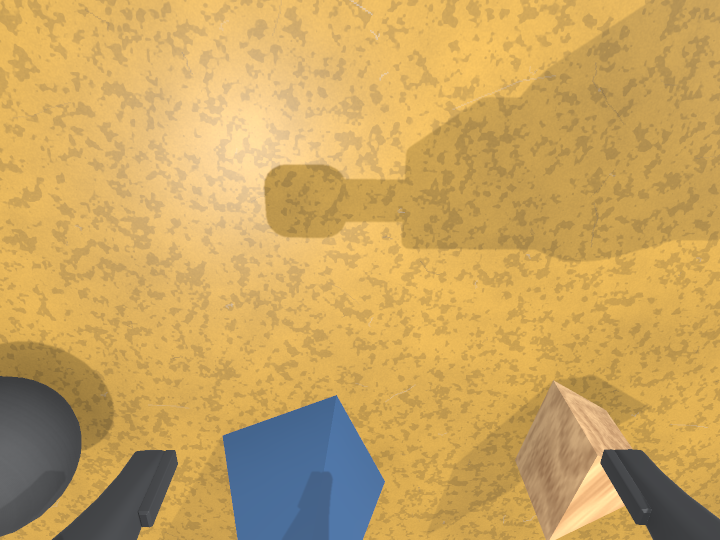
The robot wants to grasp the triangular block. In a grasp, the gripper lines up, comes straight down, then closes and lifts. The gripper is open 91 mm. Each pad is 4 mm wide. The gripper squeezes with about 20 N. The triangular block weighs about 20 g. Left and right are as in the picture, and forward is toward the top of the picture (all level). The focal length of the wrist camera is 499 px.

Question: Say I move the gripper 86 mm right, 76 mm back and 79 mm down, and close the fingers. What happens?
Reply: It's held firmly, and lifts cleanly.
